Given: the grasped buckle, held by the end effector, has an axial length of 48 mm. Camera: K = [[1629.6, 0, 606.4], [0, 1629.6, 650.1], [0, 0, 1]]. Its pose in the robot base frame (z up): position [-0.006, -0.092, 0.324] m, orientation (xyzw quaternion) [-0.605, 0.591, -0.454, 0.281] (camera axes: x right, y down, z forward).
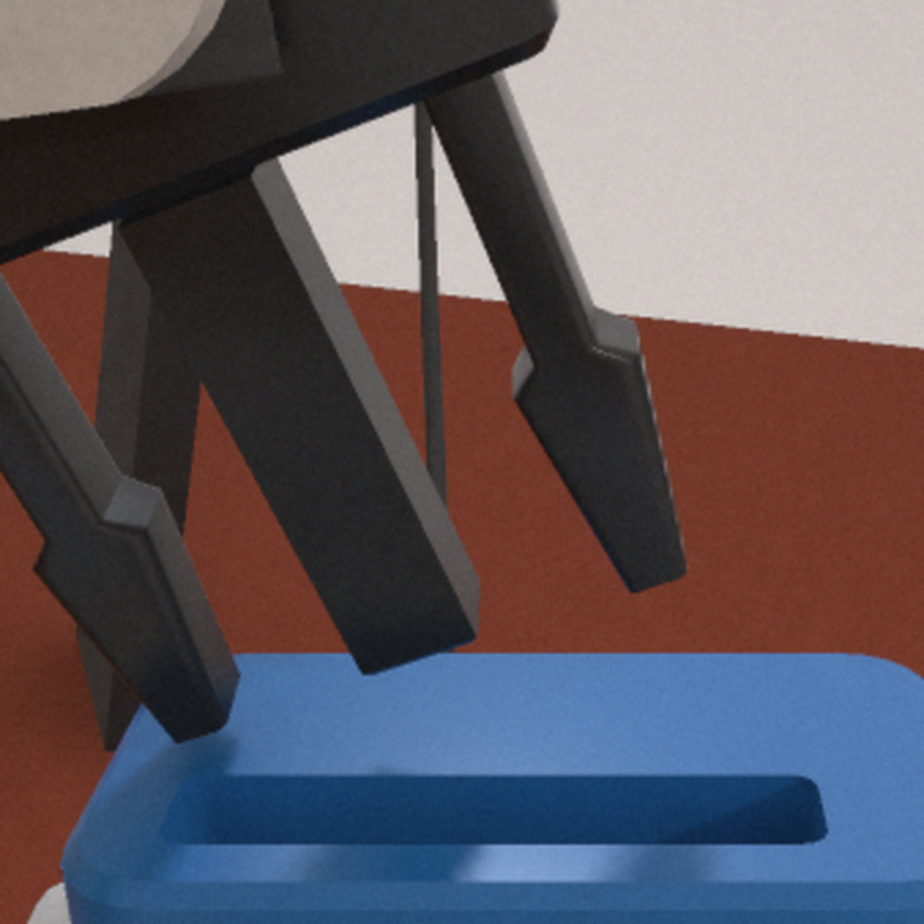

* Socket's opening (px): (495, 808)
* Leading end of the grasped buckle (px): (426, 634)
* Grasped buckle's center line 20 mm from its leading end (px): (270, 331)
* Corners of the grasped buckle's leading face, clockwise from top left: (190, 686), (680, 522), (688, 576), (171, 746)
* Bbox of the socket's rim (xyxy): [152, 774, 831, 844]
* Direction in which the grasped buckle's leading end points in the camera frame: [0.34, 0.78, 0.53]
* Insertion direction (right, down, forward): [0.00, 0.90, 0.44]
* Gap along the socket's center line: 6.9 mm
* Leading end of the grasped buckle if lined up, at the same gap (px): (492, 699)
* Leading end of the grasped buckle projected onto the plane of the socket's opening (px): (431, 737)

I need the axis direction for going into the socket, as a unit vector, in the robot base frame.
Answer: [-0.02, -0.22, -0.98]

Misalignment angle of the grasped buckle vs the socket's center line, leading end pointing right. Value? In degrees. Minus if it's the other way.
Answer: 21

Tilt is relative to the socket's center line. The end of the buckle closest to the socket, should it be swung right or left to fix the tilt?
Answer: It should be swung left.

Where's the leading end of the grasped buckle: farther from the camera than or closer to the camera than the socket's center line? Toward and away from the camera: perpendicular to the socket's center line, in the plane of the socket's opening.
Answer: Farther

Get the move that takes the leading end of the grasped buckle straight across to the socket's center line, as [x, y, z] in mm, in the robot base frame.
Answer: [-8.4, -3.3, 0.9]

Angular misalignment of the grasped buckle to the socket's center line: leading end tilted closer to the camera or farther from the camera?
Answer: Farther

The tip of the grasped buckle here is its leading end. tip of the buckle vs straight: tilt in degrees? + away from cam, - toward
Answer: +6°

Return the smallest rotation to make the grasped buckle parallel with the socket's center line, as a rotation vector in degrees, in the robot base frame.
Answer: [21, 5, -2]

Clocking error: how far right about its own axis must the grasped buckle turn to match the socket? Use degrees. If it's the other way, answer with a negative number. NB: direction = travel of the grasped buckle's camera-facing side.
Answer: -1
